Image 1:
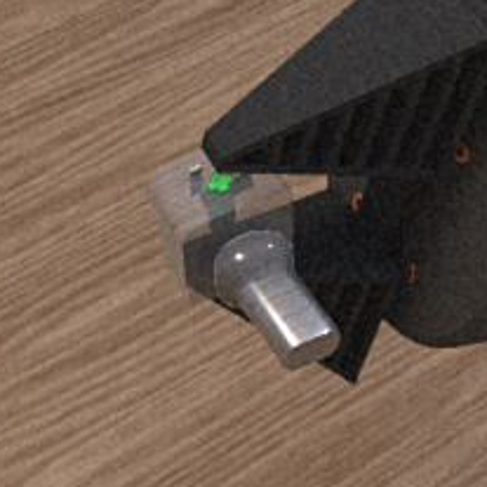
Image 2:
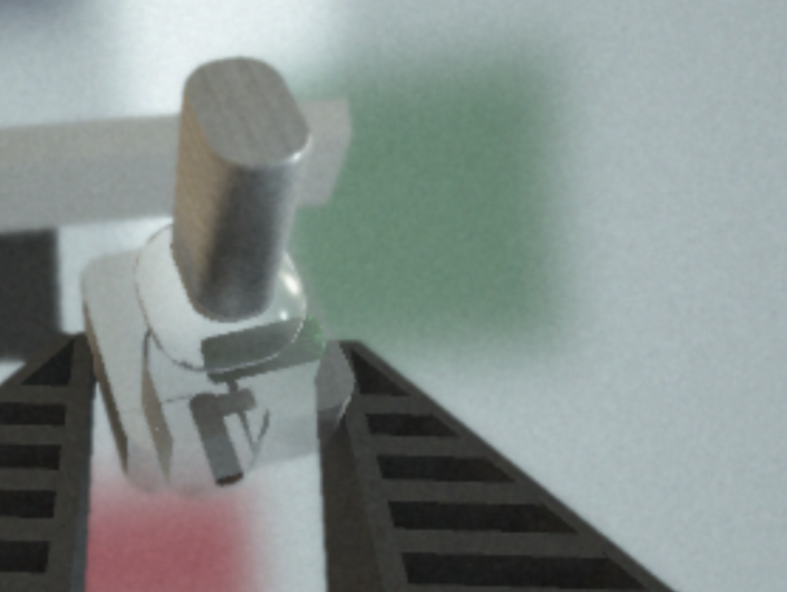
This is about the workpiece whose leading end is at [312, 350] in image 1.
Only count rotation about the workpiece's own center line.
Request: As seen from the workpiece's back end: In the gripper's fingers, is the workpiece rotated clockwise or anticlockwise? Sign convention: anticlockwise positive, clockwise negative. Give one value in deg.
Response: -17

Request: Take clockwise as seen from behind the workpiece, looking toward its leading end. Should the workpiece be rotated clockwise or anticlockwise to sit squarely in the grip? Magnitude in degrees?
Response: 17 degrees anticlockwise

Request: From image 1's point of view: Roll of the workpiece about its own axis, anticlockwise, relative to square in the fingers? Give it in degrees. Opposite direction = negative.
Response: 17
